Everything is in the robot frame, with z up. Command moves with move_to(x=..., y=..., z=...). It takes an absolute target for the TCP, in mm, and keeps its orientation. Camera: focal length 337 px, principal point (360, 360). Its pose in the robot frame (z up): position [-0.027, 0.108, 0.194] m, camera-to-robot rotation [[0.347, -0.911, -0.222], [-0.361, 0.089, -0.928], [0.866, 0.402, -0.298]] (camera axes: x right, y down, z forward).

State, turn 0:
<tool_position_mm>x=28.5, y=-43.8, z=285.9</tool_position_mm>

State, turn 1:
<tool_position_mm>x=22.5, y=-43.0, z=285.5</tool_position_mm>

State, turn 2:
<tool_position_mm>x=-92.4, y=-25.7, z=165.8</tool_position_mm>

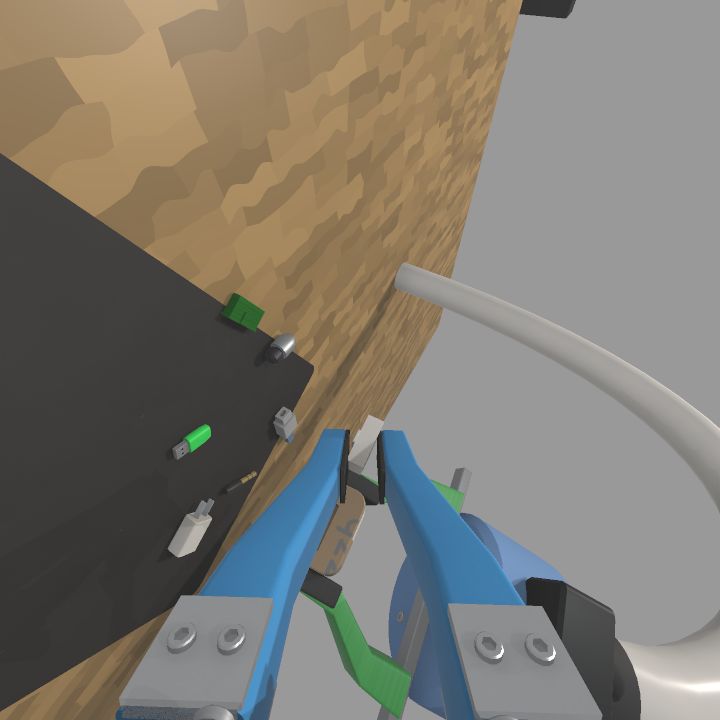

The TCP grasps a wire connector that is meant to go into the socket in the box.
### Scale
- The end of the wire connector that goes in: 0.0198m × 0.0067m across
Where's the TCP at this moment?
x=-92.4, y=-25.7, z=165.8
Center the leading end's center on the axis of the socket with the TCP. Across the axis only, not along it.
move_to(x=-115.4, y=-3.0, z=163.2)
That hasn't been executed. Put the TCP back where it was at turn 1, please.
move_to(x=22.5, y=-43.0, z=285.5)
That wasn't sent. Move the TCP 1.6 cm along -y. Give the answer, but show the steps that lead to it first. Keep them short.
Now at x=-92.4, y=-25.7, z=165.8
Move by x=0.0, y=-16.0, z=0.0
x: -92.4 + 0.0 = -92.4
y: -25.7 - 16.0 = -41.7
z: 165.8 + 0.0 = 165.8
=> move_to(x=-92.4, y=-41.7, z=165.8)
